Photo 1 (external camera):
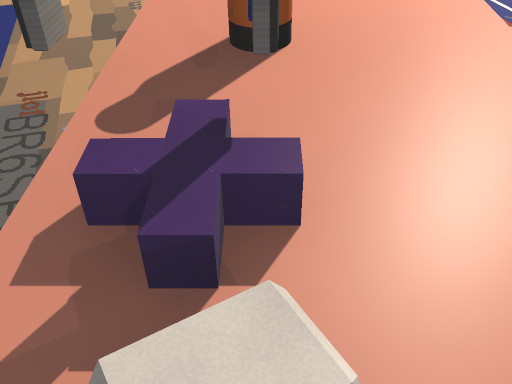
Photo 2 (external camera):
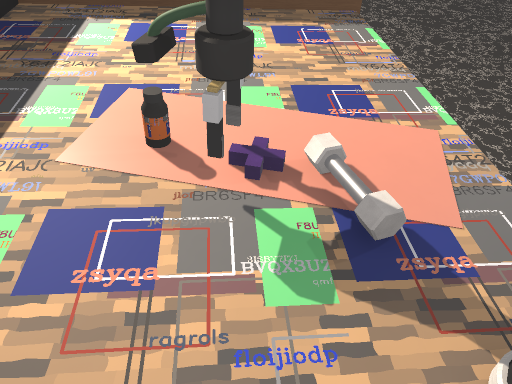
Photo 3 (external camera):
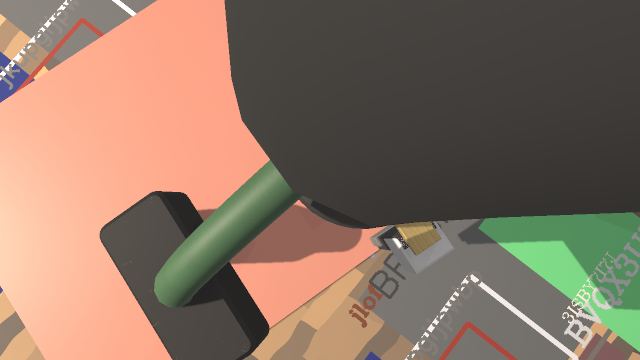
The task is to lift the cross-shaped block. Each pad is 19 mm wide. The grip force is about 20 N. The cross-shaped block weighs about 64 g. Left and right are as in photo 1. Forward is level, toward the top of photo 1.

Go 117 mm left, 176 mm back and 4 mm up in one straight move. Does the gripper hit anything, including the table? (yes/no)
no
